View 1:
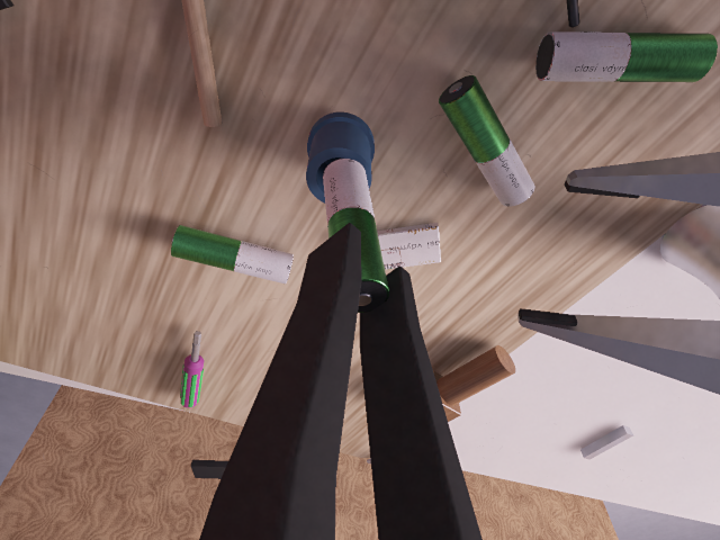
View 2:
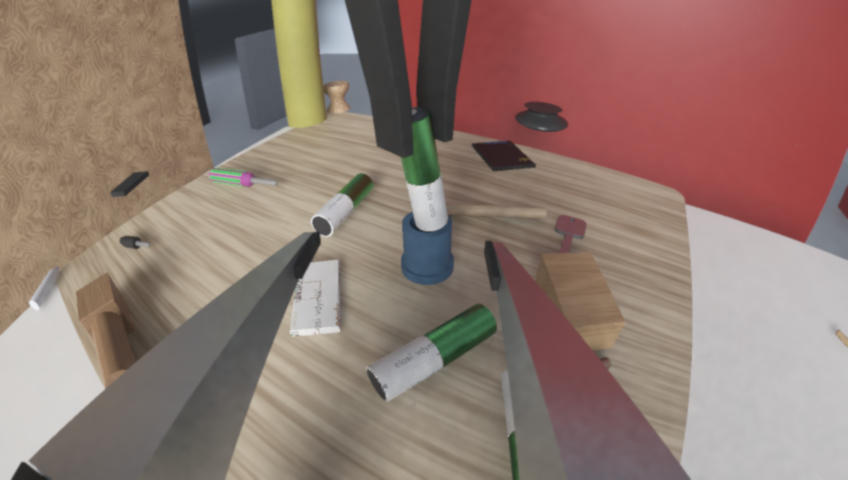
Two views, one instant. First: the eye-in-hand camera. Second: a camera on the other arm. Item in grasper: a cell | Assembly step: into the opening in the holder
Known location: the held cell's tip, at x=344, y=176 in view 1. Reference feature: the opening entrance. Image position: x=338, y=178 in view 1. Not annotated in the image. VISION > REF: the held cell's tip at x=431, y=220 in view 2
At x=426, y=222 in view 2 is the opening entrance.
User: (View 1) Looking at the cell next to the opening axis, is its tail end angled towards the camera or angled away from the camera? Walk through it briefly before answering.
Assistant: If it were straight, the cell would be seen about 29° from end-on
It's seen about 37° from end-on
Its tail end leans 37 - 29 = 8° away from the camera, so its tip points towards the camera
So: away
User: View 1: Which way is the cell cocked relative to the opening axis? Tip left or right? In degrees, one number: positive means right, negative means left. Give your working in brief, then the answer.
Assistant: Tip at x=344, y=176
50 mm back along its center line: x=357, y=263
If it were straight, that would be at x=340, y=248
The difference has a component of 17.6 px right
At about 2.9 px/mm, that's 17.6 / 2.9 = 6.1 mm
Its tail end leans asin(6.1 / 50) = 7° that way, so its tip points left
So: -7
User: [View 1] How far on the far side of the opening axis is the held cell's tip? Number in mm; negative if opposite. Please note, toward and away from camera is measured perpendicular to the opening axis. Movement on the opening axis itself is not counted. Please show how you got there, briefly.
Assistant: View 1: tip at x=344, y=176, opening at x=338, y=178
View 2: tip at x=431, y=220, opening at x=426, y=222
Let g be the gap along the axis, d the offset away from view 1's camera, and s the offset to the right in view 1
s ≈ 2.3 mm
In view 1 it looks -1.2 mm out along the axis: 0.49 g + 0.87 d - 0.01 s = -1.2
In view 2 it looks 0.9 mm out along the axis: 0.82 g + 0.05 d - 0.56 s = 0.9
Solving: g = 2.8 mm, d = -3.0 mm
So: -3.0
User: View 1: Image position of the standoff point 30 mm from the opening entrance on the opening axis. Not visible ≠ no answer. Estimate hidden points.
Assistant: x=336, y=217
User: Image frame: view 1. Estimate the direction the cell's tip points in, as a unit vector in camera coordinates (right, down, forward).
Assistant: [-0.11, -0.75, 0.65]
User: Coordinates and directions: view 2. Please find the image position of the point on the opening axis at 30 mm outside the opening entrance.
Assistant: x=426, y=175
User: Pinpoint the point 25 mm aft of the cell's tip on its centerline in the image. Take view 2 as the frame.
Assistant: x=424, y=184
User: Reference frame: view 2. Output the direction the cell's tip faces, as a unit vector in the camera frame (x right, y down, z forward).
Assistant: [0.16, 0.71, 0.68]
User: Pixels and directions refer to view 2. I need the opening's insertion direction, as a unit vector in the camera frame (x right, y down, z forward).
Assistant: [0.01, 0.80, 0.61]
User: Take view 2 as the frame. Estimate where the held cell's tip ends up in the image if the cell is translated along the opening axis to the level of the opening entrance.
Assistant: x=431, y=224
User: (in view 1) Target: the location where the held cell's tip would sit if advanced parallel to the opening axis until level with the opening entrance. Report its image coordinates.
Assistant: x=344, y=173
